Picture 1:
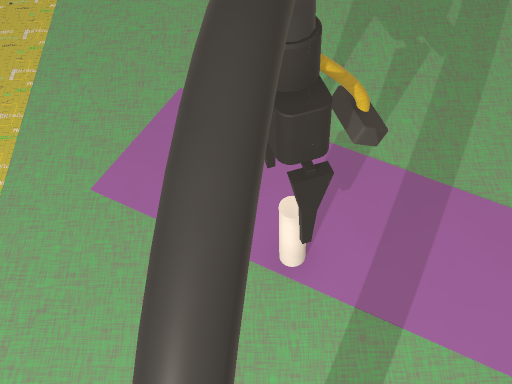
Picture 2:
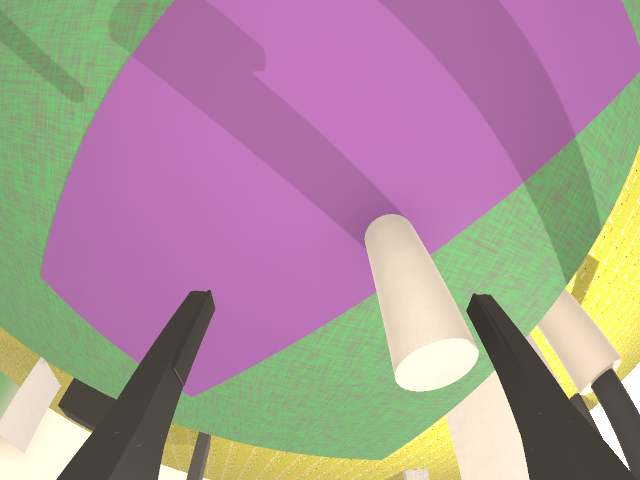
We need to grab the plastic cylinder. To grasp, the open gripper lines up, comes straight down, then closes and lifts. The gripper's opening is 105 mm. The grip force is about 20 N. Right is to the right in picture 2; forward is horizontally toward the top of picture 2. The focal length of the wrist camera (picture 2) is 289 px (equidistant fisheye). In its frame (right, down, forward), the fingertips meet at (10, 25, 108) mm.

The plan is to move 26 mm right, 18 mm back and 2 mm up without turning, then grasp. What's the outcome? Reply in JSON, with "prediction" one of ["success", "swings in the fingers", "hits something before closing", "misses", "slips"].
{"prediction": "slips"}

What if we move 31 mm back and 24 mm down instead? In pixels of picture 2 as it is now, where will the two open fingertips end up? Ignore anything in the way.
(239, 314) and (436, 316)

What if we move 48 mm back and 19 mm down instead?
(243, 343) and (431, 344)
